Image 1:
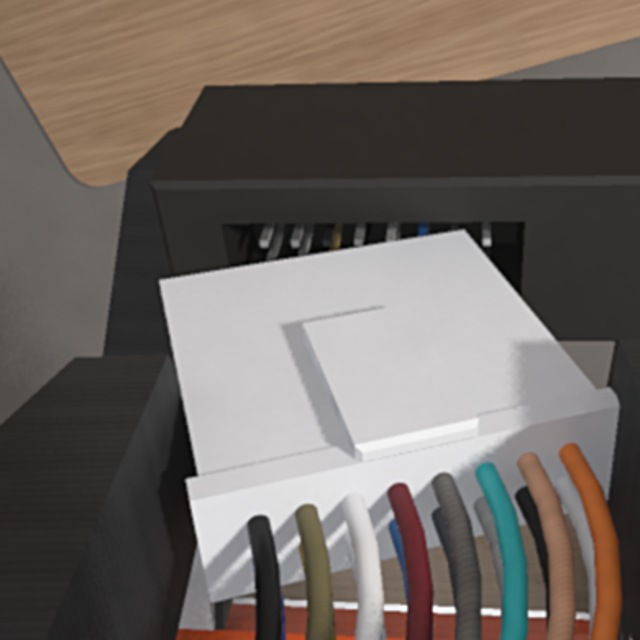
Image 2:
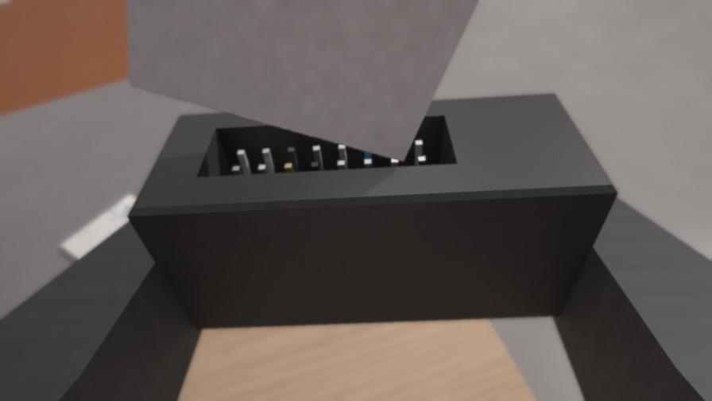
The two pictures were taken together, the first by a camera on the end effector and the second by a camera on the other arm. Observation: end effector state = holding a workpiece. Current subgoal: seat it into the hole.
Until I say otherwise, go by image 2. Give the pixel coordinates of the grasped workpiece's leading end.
[280, 106]

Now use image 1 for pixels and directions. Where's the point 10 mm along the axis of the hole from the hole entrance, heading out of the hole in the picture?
[364, 329]

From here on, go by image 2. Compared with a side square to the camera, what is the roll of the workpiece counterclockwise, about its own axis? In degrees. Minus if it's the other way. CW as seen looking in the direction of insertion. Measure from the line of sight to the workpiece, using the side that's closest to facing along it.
-3

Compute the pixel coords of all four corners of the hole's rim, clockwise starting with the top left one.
[215, 128], [444, 115], [457, 163], [196, 177]

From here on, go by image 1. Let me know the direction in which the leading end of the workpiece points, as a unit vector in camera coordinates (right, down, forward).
[-0.30, -0.54, 0.79]

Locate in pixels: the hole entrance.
[373, 265]

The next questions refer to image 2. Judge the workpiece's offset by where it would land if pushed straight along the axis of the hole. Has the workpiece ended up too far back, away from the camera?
Yes

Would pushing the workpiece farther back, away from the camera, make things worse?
Yes

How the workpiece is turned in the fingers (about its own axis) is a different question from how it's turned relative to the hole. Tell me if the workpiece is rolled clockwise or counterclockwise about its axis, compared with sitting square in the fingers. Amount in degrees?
1° clockwise

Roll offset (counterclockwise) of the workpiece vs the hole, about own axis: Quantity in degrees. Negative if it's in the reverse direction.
-2

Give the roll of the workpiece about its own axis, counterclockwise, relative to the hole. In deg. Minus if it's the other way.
-2

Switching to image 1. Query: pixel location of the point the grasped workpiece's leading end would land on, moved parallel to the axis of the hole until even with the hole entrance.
[327, 263]

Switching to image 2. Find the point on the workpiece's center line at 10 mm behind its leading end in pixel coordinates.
[301, 12]

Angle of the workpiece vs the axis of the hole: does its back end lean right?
Yes

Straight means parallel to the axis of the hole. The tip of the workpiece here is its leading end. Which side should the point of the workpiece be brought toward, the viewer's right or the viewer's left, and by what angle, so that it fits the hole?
The viewer's right, 21°

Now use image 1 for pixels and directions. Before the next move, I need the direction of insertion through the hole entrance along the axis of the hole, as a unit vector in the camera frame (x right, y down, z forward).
[0.07, -0.62, 0.78]

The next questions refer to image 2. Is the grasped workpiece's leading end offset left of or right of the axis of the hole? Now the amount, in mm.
4.3 mm left

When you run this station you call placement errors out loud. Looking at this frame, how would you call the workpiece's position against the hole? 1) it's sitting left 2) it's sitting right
1

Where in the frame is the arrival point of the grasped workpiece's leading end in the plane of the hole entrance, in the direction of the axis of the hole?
[288, 145]

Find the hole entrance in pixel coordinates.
[327, 144]

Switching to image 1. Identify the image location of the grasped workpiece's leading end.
[320, 294]

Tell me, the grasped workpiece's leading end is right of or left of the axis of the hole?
Left

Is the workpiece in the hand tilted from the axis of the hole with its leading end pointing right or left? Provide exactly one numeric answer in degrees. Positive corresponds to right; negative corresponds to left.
-20

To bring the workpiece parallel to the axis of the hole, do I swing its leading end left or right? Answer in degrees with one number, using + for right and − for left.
20
